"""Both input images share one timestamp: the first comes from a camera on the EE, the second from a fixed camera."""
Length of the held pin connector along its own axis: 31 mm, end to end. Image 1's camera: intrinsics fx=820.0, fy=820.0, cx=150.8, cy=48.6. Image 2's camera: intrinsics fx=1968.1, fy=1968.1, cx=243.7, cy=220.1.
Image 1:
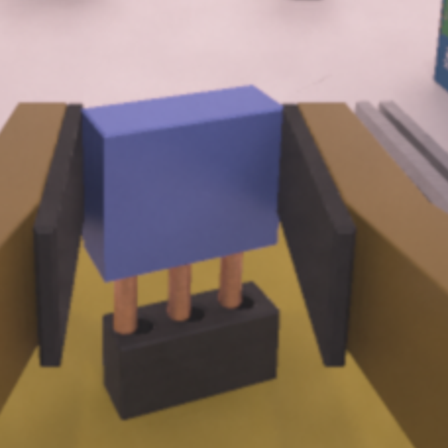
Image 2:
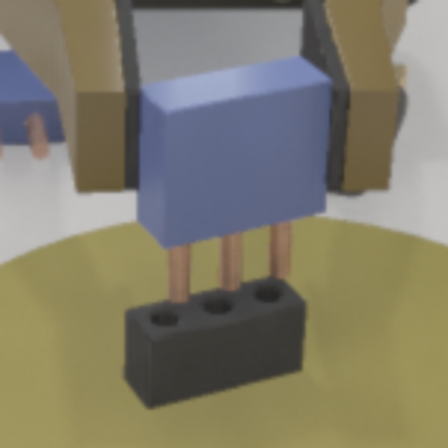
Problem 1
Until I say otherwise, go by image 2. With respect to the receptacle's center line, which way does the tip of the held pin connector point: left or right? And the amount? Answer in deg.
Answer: Right, 1°
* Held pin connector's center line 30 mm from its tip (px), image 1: (184, 117)
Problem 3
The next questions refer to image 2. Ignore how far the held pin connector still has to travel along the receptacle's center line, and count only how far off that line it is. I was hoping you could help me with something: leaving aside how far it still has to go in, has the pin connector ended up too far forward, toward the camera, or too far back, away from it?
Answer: back
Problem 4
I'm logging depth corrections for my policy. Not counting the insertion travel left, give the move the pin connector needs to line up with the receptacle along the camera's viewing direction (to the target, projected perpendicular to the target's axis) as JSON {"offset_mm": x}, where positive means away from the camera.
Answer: {"offset_mm": -3}
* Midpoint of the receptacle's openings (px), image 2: (216, 305)
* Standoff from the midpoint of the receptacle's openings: 0.2 cm
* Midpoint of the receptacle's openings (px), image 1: (191, 311)
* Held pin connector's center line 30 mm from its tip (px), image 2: (234, 91)
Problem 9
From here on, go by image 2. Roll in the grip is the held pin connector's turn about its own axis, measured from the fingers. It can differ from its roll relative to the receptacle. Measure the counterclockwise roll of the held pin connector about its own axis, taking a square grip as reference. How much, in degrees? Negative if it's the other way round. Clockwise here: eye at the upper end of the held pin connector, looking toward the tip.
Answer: 22
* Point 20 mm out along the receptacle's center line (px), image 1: (193, 185)
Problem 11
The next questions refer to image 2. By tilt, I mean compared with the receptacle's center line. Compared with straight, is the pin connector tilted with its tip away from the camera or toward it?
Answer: It's tilted with its tip toward the camera.
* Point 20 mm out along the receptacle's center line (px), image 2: (222, 180)
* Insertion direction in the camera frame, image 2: [-0.05, 0.86, 0.50]
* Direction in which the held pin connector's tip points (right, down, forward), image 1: [-0.02, 0.95, 0.32]
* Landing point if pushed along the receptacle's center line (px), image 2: (229, 294)
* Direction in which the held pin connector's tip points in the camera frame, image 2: [-0.03, 0.88, 0.47]
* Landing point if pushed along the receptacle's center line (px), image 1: (178, 322)
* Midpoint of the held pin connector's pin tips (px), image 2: (229, 284)
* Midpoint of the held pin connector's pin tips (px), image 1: (178, 313)
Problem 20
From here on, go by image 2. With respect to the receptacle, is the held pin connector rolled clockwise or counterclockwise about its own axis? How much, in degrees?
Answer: Counterclockwise, 1°
